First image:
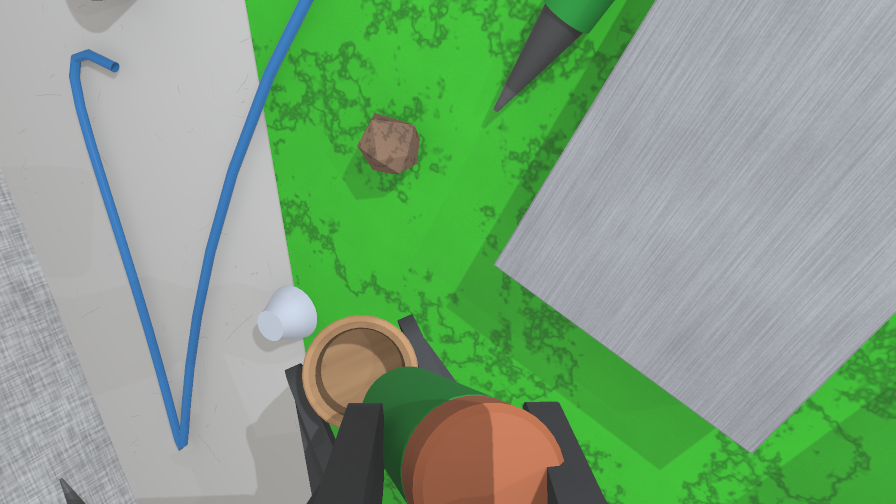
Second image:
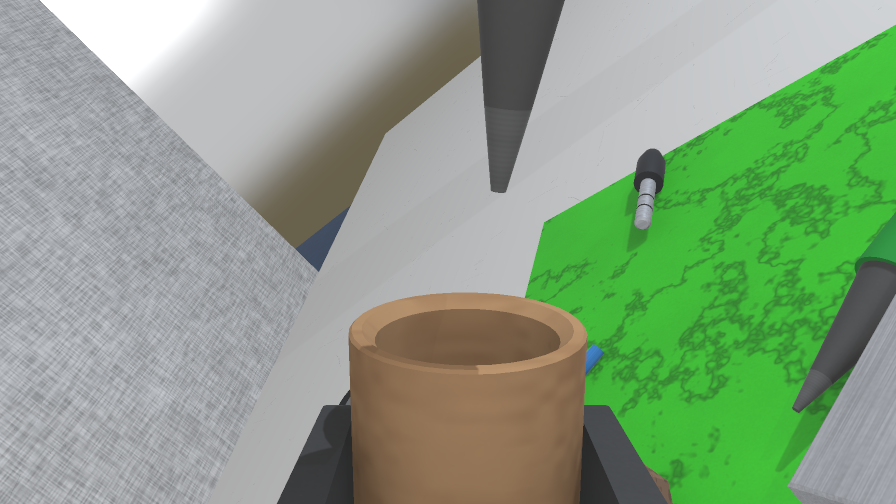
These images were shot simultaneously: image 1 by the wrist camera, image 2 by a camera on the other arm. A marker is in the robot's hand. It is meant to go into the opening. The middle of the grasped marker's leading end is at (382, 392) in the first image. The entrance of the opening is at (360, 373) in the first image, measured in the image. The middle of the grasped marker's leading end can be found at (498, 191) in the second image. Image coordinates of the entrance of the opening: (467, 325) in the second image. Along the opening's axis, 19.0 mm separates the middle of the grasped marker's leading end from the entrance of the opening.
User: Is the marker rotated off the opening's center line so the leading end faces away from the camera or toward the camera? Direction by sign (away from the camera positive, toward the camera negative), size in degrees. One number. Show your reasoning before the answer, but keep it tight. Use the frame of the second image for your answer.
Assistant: If it were straight, the marker would be seen about 81° from end-on
It's seen about 77° from end-on
Its back end leans 81 - 77 = 4° toward the camera, so its leading end points away from the camera
Answer: +4

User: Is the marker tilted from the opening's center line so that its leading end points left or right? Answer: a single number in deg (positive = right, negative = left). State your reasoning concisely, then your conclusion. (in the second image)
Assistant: Leading end at (498, 191)
20 mm back along its center line: (518, 16)
If it were straight, that would be at (501, 16)
The difference has a component of 16.6 px right
At about 8.92 px/mm, that's 16.6 / 8.92 = 1.9 mm
Its back end leans asin(1.9 / 20) = 5° that way, so its leading end points left
Answer: -5

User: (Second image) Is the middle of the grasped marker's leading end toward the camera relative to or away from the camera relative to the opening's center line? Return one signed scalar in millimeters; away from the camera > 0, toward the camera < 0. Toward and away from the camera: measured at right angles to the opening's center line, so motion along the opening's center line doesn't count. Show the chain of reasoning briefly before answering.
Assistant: Leading end at (498, 191), opening at (467, 325)
Gap along the axis ≈ 19.0 mm
Pushed straight in, it lands at (496, 340)
Its miss has a component of 15.0 px toward the camera
Scale that way ≈ 2.61 px/mm
Offset = 15.0 / 2.61 = 5.7 mm
Answer: -5.7
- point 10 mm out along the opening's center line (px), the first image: (360, 374)
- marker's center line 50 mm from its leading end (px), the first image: (417, 422)
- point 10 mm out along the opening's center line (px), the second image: (467, 252)
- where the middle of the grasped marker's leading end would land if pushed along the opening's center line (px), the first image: (381, 387)

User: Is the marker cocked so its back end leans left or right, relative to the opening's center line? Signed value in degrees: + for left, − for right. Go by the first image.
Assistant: -7
